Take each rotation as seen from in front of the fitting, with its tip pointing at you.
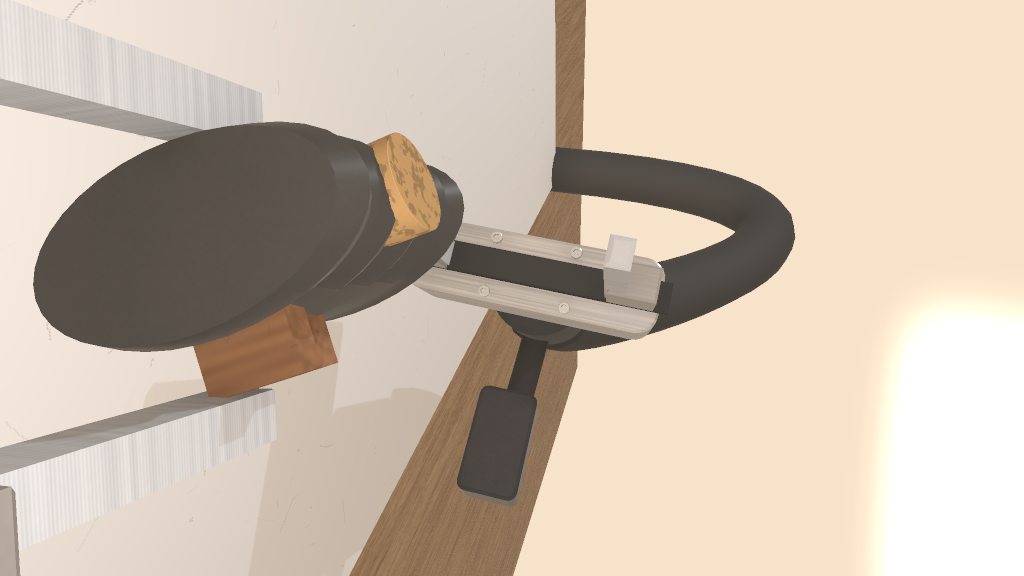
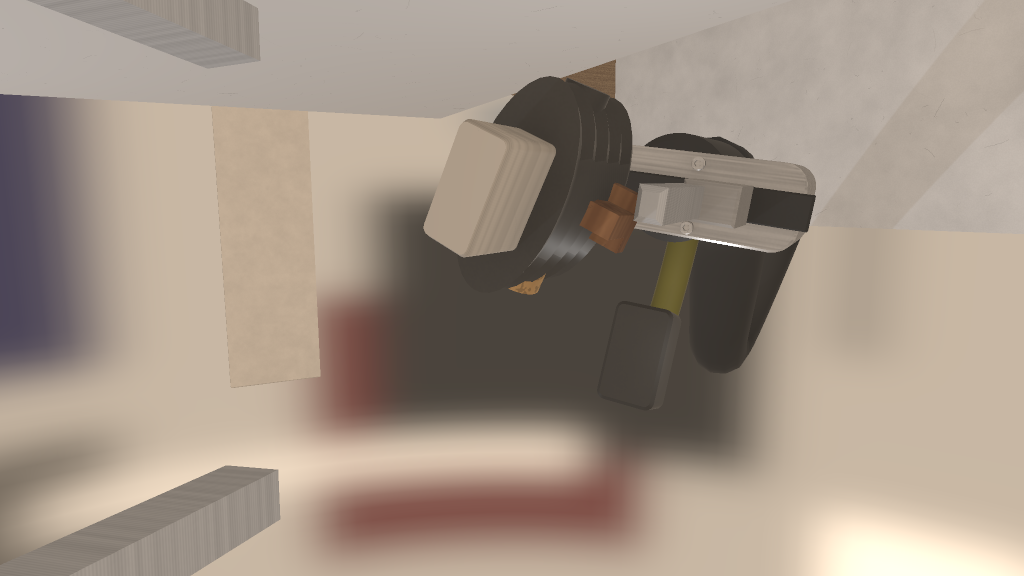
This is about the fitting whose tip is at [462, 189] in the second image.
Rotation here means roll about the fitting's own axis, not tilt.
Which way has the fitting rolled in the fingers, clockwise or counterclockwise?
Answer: Clockwise
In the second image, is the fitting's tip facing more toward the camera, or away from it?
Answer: Toward
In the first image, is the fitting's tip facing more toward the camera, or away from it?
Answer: Away
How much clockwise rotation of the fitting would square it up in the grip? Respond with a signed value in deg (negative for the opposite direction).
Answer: -17
